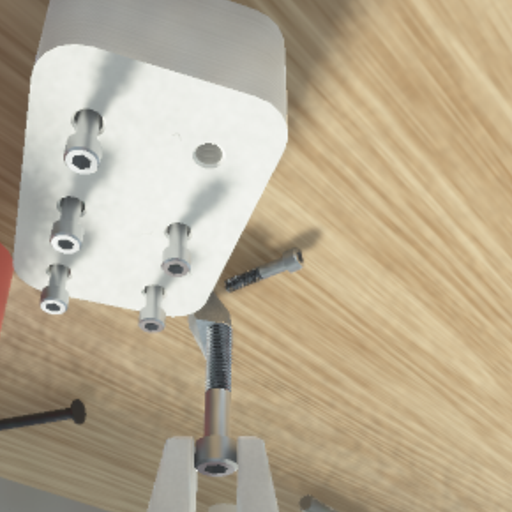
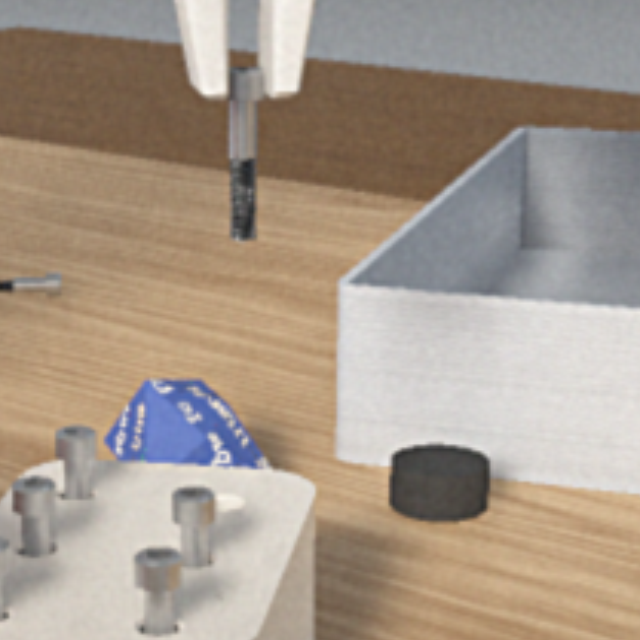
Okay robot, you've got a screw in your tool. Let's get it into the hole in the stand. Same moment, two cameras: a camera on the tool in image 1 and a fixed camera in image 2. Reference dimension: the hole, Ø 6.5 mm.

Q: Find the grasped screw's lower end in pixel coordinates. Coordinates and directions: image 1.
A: [219, 328]
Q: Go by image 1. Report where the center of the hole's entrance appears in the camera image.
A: [209, 155]
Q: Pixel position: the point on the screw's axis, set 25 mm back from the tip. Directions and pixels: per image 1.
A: [216, 444]
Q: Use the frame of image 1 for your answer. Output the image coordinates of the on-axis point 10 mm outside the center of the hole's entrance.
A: [207, 187]
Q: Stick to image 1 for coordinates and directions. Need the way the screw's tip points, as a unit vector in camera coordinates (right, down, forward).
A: [0.01, -0.87, 0.50]
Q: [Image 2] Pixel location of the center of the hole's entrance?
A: [224, 502]
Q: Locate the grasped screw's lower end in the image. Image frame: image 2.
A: [243, 238]
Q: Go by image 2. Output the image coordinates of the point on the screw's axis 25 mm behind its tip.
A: [243, 97]
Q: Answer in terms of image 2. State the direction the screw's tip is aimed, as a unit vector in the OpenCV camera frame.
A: [0.00, 0.94, 0.35]
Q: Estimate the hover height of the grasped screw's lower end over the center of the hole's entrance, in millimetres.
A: 49.6 mm
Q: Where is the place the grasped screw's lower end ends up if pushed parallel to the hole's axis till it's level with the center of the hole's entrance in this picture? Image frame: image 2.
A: [243, 498]
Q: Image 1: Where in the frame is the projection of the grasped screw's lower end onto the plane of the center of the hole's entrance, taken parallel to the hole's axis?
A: [224, 151]
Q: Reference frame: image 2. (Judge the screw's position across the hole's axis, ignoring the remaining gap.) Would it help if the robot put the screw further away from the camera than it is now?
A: No
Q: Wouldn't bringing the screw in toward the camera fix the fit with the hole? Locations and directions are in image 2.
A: Yes
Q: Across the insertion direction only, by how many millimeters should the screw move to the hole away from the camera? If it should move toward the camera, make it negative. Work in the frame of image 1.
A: +1.5 mm
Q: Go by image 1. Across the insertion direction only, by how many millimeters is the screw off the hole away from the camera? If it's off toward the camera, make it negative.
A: -1.5 mm
